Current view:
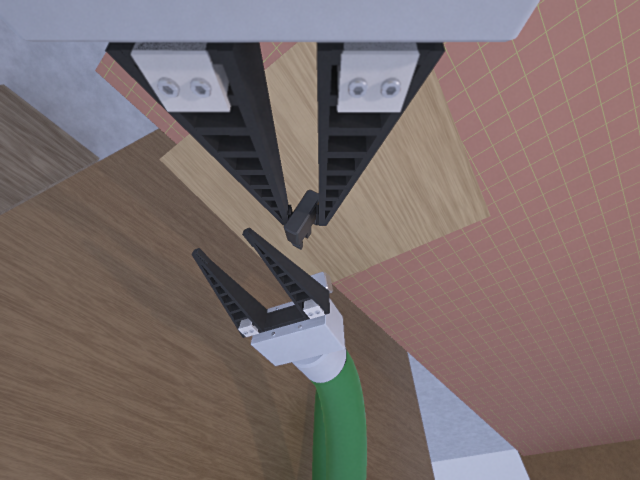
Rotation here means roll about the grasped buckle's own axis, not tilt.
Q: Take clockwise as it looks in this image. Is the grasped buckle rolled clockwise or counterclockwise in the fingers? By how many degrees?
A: 28.7° clockwise
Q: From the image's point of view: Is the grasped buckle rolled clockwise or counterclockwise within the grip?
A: Clockwise
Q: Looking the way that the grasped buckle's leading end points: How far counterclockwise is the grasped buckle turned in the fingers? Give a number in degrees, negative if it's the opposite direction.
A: -28.7
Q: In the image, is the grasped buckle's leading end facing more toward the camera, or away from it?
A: Away
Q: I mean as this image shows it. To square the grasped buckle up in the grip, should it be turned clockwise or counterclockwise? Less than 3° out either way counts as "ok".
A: Counterclockwise
